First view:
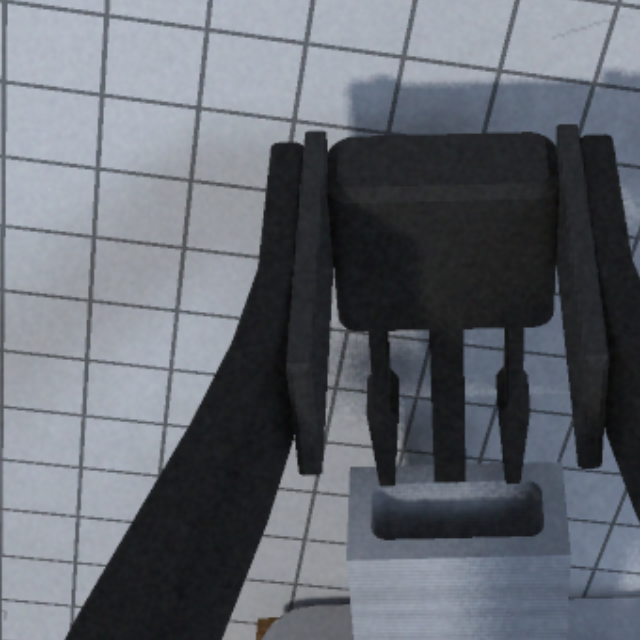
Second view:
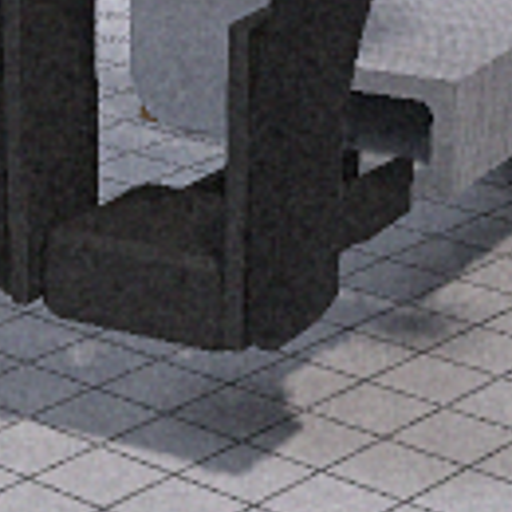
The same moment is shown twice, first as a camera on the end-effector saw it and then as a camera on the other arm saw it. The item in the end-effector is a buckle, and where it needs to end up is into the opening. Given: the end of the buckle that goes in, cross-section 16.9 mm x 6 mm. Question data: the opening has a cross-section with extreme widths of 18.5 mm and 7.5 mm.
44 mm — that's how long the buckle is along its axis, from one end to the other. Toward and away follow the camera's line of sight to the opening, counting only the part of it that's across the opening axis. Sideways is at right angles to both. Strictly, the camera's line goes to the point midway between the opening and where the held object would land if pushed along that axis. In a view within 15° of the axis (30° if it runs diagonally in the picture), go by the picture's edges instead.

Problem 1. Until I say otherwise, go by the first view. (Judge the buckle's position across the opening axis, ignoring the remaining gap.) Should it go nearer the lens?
Yes
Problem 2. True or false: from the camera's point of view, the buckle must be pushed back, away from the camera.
False
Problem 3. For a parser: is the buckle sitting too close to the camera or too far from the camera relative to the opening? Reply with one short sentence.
It is too far from the camera.
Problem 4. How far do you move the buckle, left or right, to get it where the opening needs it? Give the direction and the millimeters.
1 mm right
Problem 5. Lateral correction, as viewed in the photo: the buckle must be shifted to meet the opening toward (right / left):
Right
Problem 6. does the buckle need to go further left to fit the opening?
no
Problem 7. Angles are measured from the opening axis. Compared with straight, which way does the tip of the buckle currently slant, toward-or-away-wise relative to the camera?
Away from the camera
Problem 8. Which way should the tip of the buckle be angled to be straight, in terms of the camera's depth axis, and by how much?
Toward the camera, 2°
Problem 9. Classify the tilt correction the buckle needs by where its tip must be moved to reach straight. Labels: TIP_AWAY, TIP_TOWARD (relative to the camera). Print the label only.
TIP_TOWARD
